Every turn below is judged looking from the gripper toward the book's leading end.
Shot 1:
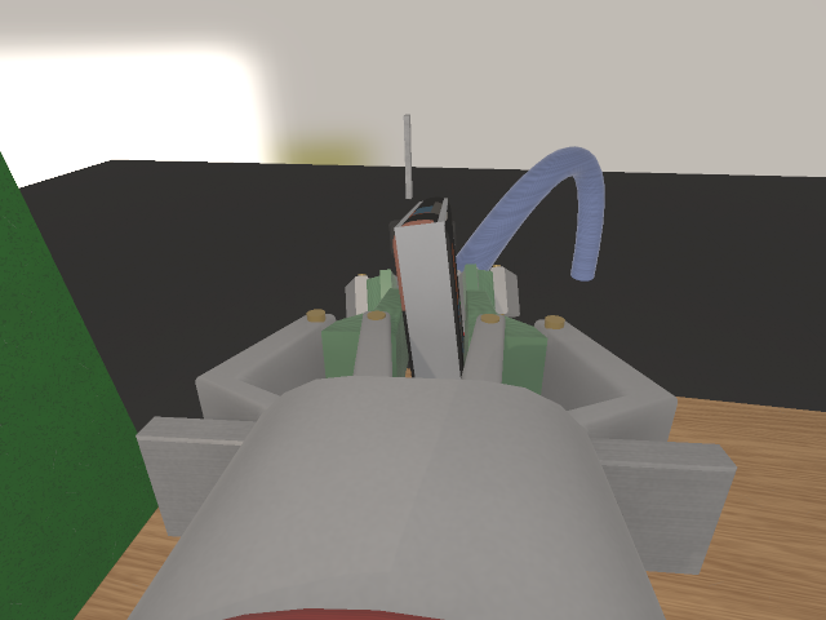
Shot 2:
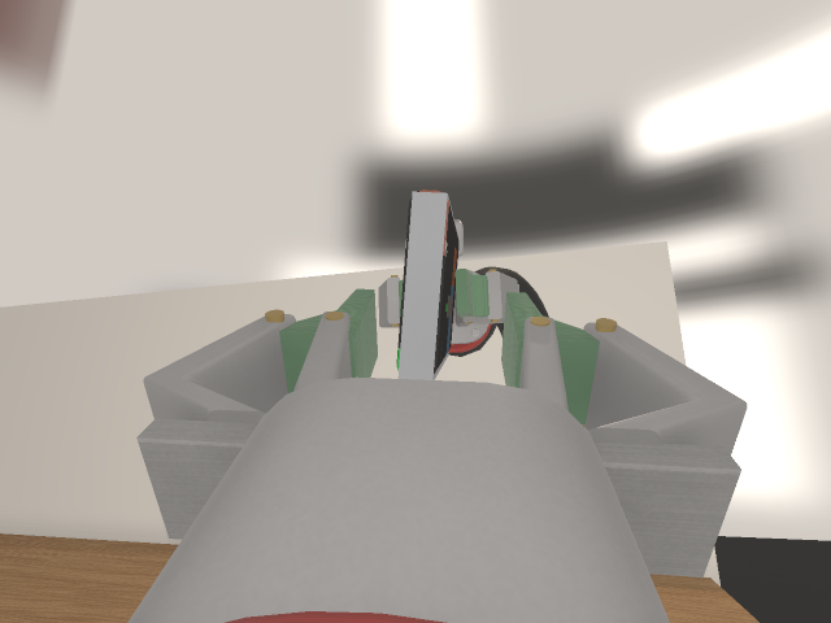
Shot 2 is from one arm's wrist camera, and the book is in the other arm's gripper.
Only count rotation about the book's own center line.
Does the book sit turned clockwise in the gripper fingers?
no
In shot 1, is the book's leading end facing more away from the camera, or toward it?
away
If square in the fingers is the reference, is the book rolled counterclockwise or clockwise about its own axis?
counterclockwise
